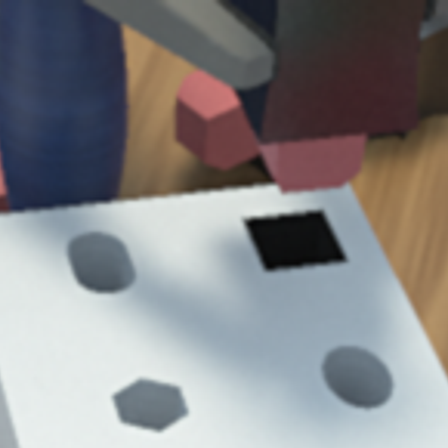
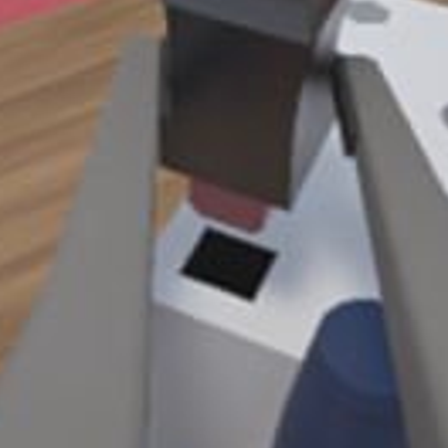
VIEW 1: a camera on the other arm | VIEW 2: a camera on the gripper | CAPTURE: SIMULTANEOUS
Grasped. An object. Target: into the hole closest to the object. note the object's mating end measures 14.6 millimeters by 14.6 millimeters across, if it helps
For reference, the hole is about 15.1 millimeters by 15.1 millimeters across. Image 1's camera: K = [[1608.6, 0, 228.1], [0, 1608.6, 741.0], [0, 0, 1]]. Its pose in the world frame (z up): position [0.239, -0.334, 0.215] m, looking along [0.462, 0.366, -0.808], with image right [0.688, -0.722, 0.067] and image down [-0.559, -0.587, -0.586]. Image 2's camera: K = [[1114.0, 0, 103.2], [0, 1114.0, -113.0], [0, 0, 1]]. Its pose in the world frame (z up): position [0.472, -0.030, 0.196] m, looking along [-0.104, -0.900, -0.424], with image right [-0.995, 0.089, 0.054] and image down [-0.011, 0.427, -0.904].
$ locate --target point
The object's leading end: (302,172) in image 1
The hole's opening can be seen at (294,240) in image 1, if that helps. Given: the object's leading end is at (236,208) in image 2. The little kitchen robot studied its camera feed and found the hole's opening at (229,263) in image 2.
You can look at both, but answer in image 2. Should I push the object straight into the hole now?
Yes. It's lined up and straight, so slide it straight in.
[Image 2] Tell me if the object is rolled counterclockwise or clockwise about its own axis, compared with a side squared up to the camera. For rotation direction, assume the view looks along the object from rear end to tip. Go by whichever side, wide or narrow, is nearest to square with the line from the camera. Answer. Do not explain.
clockwise
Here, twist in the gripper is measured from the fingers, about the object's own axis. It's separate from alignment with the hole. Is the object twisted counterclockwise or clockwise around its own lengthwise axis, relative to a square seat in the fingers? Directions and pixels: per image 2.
clockwise
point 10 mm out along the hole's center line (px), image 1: (300,190)
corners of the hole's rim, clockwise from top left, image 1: (241,218), (323,208), (349,262), (264,272)
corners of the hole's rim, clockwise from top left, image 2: (206,225), (279,252), (253,304), (177,274)
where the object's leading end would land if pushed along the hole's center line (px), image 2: (228,263)
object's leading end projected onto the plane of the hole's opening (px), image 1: (294,239)
